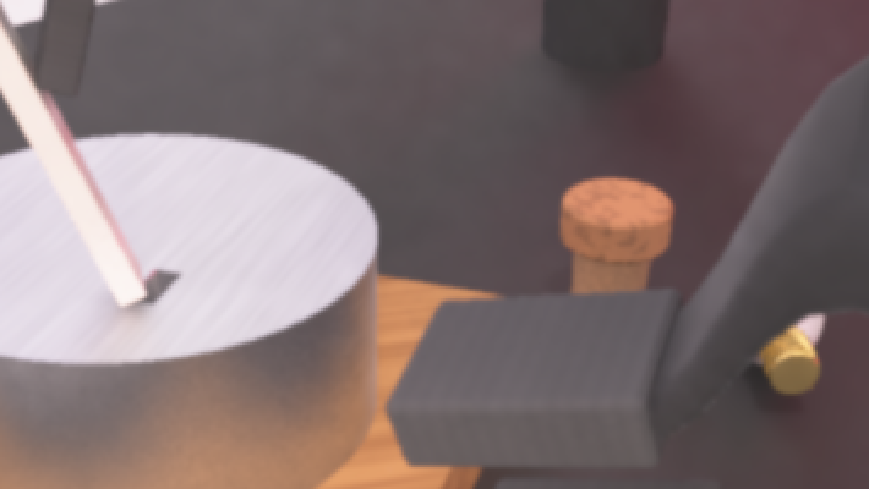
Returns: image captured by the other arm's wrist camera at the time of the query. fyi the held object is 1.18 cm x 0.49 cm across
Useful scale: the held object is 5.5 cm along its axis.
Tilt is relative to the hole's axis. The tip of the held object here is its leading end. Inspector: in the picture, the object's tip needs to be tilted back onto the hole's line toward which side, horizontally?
Left
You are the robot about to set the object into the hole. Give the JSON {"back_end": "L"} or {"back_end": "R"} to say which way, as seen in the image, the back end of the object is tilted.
{"back_end": "L"}
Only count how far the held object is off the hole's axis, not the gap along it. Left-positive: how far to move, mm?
-4 mm
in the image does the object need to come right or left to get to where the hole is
right
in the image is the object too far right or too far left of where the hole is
too far left
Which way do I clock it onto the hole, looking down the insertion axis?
Clockwise
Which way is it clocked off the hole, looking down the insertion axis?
Counterclockwise
